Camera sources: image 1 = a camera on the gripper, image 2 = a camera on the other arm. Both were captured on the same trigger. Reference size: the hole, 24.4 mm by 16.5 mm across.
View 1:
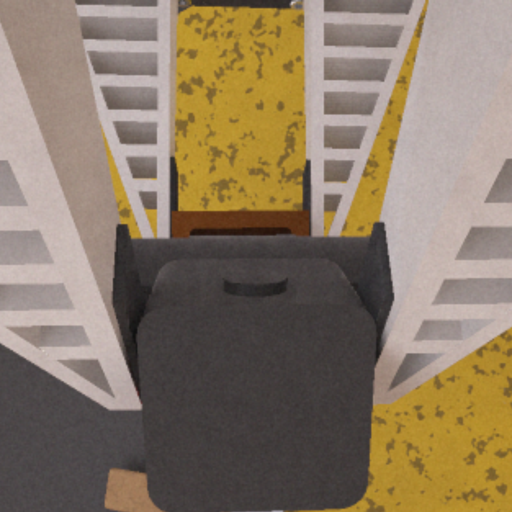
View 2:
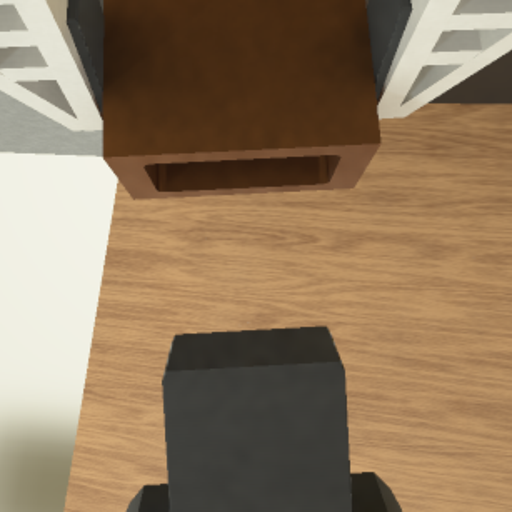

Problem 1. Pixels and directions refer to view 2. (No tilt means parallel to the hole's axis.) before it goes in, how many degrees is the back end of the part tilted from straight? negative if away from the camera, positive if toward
-20°
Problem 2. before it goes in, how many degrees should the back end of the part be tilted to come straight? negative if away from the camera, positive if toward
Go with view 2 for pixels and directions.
+20°
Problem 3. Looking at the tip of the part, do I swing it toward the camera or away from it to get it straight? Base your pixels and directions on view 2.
Away
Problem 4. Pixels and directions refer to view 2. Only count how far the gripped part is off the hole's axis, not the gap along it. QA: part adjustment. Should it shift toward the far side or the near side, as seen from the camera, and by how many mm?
Near side, 4.3 mm
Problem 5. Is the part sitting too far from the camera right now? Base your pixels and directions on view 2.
Yes
